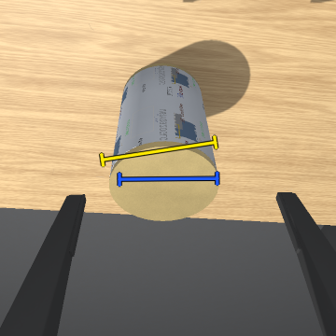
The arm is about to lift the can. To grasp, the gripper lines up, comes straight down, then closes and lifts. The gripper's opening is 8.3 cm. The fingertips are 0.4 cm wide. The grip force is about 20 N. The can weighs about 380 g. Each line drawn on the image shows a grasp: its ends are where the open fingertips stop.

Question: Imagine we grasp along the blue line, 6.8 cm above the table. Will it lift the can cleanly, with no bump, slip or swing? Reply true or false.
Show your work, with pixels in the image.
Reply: Open fingertips: (119, 179) and (217, 178)
Way in: clear.
The fingers overlap it by 4.2 cm from their tips.
They meet a corner or a slope.
That's too steep for friction to hold.
Answer: false
